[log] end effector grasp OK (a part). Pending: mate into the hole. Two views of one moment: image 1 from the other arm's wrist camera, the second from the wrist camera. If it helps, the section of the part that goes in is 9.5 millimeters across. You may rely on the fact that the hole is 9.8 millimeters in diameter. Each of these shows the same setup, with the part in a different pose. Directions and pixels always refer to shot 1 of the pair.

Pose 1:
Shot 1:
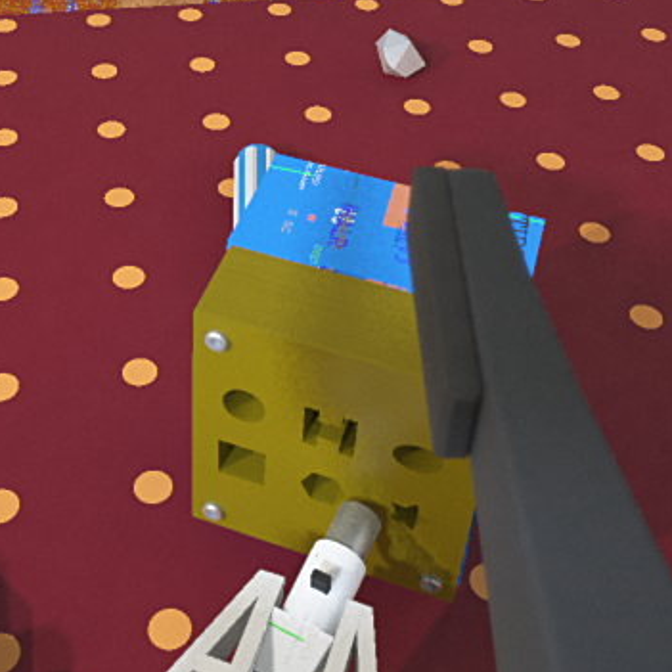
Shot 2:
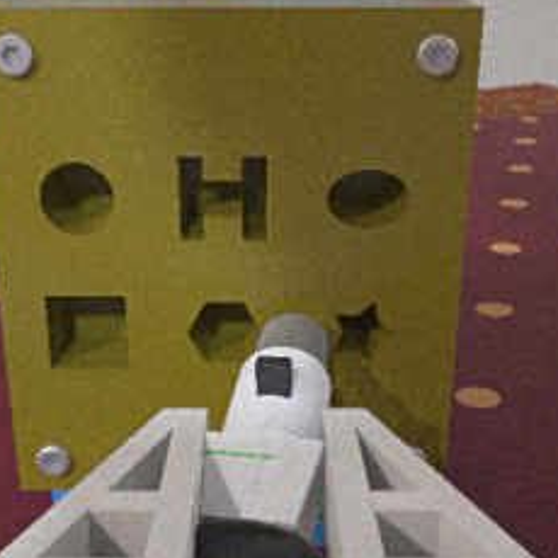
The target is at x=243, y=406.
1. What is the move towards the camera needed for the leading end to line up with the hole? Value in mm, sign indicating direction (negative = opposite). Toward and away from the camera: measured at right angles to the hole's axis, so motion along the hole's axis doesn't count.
13.7

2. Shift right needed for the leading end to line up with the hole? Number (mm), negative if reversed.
-31.5

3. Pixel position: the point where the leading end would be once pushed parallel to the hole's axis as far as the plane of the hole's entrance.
x=365, y=502

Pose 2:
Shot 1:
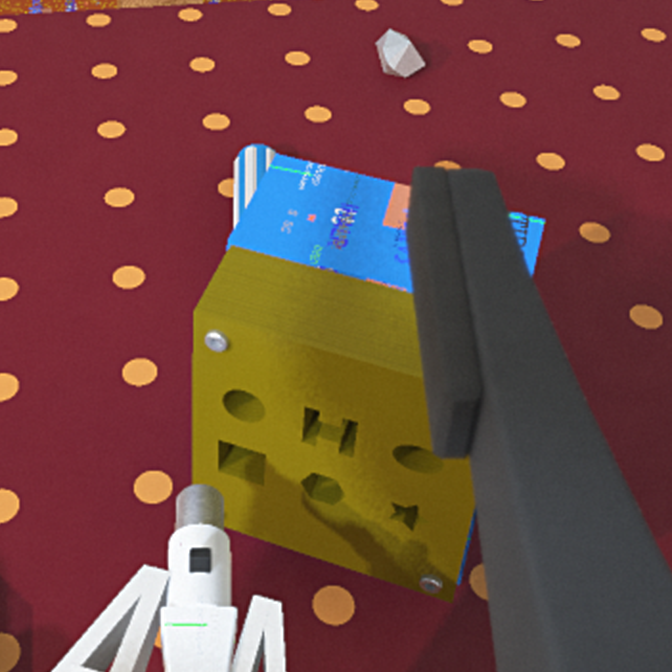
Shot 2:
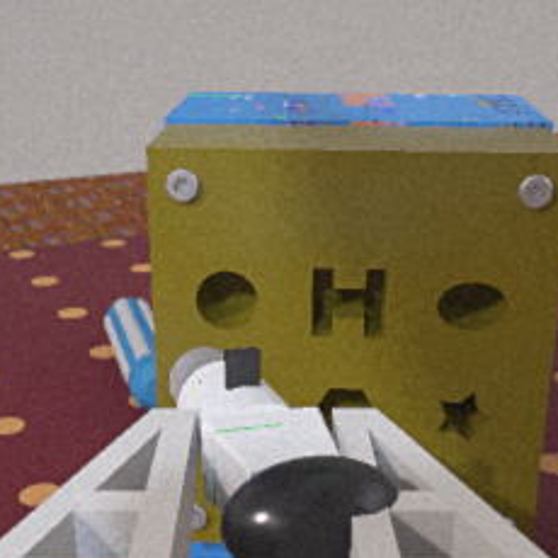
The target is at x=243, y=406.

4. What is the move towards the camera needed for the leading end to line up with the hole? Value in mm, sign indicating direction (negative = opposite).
3.9

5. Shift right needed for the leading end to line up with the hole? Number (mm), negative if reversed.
0.1

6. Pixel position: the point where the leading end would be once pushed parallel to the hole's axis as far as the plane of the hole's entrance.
x=238, y=416

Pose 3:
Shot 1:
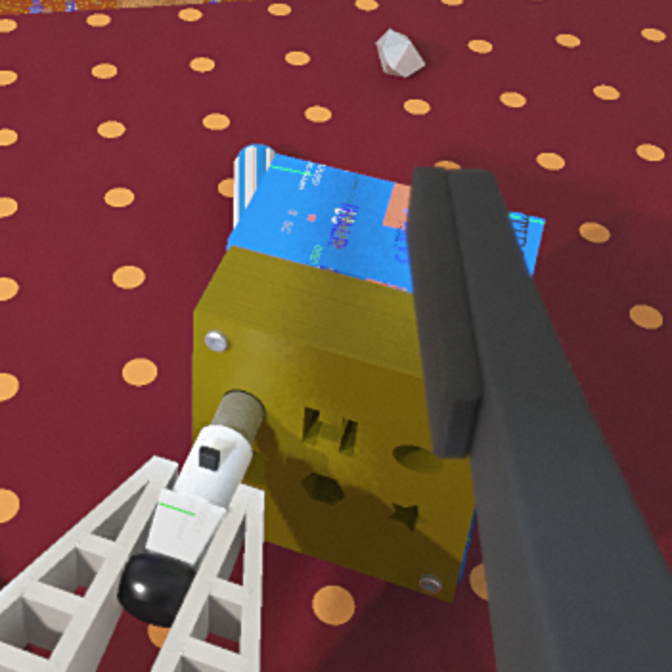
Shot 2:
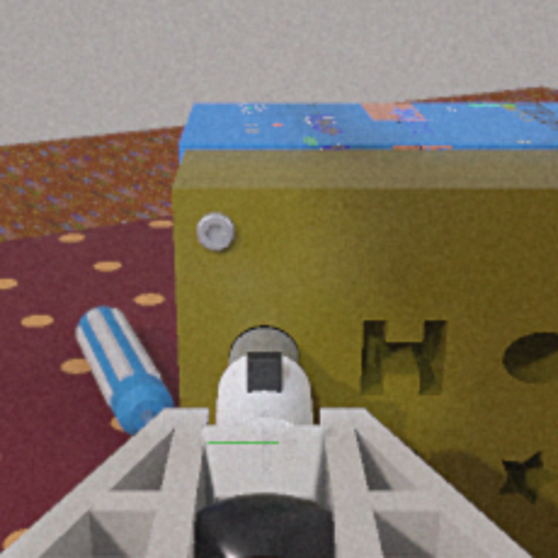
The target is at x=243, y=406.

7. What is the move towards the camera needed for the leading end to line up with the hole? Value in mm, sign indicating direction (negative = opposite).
0.0

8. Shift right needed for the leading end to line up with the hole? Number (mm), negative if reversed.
0.0

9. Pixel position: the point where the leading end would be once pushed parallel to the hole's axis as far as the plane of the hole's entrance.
x=243, y=406
